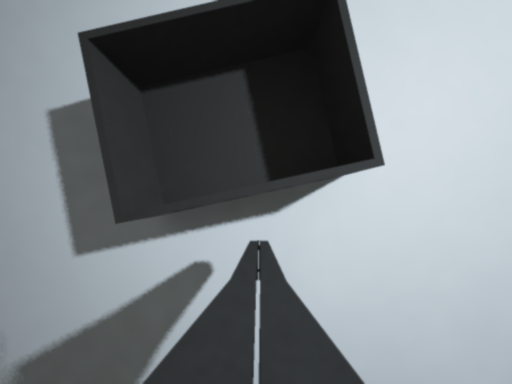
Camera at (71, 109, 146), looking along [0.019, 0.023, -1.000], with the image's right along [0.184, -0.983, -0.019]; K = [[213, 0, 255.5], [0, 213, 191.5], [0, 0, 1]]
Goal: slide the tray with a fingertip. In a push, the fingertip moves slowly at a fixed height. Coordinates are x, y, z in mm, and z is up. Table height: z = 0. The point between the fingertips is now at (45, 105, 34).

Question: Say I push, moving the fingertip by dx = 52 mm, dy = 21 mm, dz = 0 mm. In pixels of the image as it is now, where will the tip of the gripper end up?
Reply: (238, 142)

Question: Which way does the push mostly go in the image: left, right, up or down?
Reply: up

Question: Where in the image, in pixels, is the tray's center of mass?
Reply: (235, 120)

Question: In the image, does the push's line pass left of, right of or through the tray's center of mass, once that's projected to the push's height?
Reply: Through it

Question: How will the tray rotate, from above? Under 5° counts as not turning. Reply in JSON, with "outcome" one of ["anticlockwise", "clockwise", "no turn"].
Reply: {"outcome": "no turn"}

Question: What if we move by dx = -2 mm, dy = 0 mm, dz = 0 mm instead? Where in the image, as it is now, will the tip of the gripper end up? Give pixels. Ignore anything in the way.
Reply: (258, 249)

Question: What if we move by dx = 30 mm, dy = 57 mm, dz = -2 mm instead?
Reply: (166, 171)

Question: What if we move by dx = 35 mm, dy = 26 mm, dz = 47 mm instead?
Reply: (197, 152)
